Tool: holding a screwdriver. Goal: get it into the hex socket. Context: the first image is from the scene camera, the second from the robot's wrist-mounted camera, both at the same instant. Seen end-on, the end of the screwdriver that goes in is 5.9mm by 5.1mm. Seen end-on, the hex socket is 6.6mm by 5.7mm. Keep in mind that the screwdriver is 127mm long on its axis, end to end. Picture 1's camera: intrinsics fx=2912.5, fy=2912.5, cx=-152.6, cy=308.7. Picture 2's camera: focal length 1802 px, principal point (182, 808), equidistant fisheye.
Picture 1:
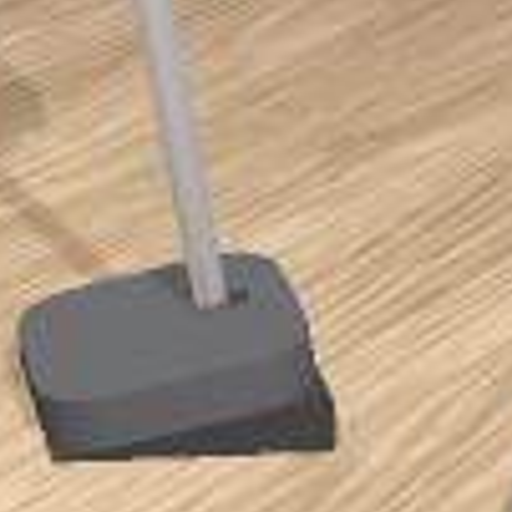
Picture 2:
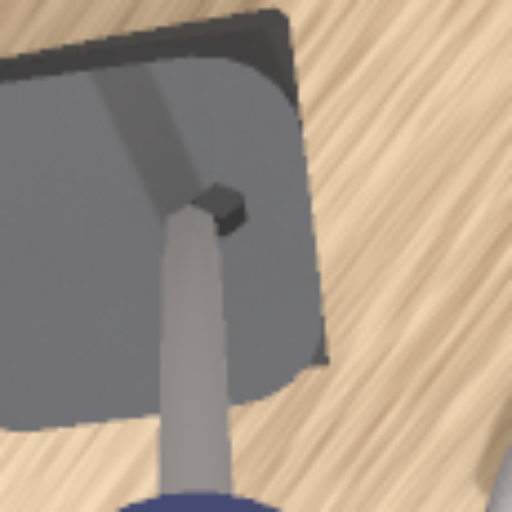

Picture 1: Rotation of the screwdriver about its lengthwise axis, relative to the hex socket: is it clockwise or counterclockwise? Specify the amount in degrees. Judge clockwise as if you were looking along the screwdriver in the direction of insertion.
clockwise, 6°
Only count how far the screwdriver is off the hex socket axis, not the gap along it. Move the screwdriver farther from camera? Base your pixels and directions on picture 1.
Yes
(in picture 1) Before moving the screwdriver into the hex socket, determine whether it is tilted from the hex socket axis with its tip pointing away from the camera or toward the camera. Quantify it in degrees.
0°
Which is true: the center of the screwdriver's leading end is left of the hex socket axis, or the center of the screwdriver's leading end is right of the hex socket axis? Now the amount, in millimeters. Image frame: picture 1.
left, 3 mm
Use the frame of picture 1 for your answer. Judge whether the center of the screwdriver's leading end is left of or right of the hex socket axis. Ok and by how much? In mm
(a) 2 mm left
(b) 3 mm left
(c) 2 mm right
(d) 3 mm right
b
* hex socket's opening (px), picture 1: (229, 298)
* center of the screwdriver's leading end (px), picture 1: (210, 300)
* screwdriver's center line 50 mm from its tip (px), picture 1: (156, 20)
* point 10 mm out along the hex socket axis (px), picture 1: (219, 244)
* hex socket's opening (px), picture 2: (219, 210)
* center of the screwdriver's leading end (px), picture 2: (191, 228)
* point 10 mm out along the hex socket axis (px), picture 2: (221, 240)
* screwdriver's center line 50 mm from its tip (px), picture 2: (194, 417)
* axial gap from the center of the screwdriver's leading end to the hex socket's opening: 1 mm
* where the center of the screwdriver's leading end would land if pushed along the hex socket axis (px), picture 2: (191, 225)
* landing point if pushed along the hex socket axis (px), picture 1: (211, 306)
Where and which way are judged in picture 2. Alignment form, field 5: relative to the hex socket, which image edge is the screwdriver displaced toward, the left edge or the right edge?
Left edge
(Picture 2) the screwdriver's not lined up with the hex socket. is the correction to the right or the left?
to the right
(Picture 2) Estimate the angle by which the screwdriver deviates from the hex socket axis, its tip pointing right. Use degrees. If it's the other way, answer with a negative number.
0
